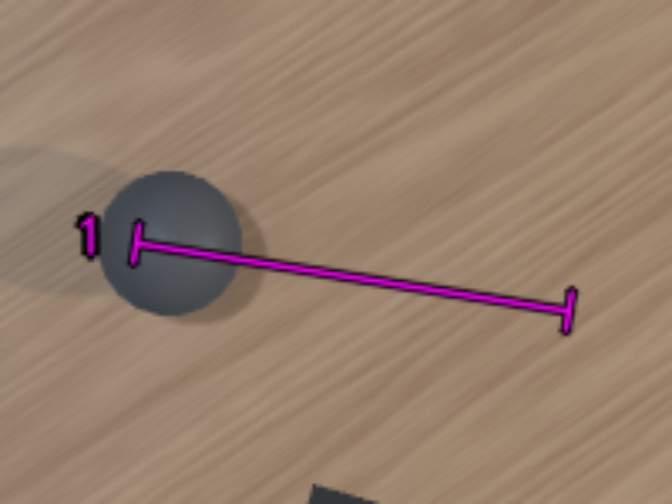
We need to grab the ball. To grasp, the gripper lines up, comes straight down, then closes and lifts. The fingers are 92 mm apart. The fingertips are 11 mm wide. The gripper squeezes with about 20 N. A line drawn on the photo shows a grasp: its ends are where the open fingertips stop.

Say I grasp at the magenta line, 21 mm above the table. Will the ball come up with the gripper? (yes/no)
no
